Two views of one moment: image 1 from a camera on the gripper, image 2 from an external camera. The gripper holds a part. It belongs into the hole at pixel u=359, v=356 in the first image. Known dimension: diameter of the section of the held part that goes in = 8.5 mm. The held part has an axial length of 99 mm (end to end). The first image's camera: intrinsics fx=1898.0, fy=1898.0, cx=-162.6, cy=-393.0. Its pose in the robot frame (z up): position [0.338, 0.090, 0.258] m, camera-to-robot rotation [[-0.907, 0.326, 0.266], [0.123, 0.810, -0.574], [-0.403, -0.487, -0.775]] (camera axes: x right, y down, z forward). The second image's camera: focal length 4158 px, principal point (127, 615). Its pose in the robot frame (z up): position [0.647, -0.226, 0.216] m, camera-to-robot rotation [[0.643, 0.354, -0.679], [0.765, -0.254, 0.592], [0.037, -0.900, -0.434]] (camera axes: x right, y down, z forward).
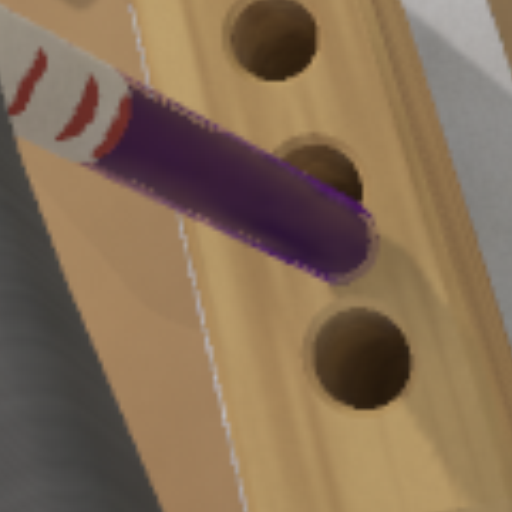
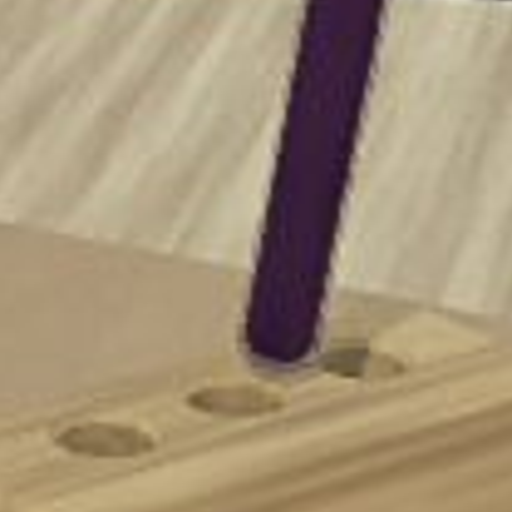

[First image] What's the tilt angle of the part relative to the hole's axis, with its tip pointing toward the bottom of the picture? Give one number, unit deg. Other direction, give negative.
1
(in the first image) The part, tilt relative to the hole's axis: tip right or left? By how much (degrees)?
Right, 14°
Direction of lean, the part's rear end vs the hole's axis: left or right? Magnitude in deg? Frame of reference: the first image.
Left, 14°
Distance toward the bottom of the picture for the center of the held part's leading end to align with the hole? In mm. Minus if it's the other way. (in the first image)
10.3
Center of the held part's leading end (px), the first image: (343, 242)
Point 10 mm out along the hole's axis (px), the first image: (339, 337)
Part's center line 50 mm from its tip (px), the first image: (80, 107)
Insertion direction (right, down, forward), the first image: [0.40, 0.49, 0.77]
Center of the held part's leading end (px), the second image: (275, 350)
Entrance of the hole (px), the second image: (360, 357)
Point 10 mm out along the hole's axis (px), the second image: (366, 264)
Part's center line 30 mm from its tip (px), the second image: (327, 93)
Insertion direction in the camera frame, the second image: [-0.04, 0.90, 0.43]
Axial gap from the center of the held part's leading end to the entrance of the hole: 2.6 mm
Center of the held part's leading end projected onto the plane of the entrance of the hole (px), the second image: (274, 374)
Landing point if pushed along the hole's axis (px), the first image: (348, 248)
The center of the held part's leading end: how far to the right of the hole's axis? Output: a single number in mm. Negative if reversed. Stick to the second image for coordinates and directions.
-8.6
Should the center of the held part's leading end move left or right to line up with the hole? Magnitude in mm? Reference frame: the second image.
Right, 8.6 mm
